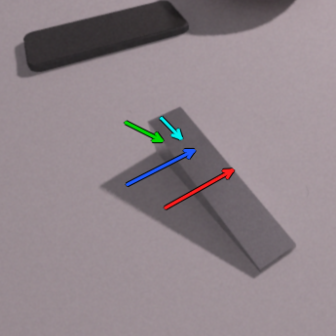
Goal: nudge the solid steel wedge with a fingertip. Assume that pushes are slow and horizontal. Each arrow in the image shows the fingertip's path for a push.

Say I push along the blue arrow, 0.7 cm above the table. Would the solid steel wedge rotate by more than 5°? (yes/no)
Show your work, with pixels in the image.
The push goes from [127, 184] to [193, 150].
In the image, it goes mostly right.
The center of mass is at [201, 168].
The push's line passes above the center of mass.
Pushing right, above the center of mass, turns it clockwise.
Answer: yes
